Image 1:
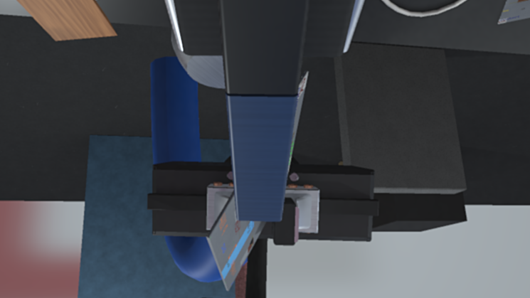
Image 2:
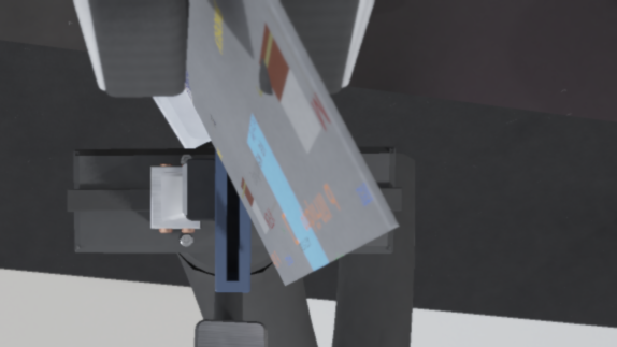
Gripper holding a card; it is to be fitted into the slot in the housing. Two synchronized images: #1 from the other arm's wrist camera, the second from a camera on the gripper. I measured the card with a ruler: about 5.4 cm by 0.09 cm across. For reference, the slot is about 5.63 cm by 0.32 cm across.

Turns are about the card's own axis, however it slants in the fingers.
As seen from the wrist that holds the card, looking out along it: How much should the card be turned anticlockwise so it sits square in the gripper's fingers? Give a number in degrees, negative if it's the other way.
-27
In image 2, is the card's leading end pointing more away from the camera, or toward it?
away
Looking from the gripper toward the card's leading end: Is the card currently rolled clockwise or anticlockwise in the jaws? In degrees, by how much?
anticlockwise, 27°
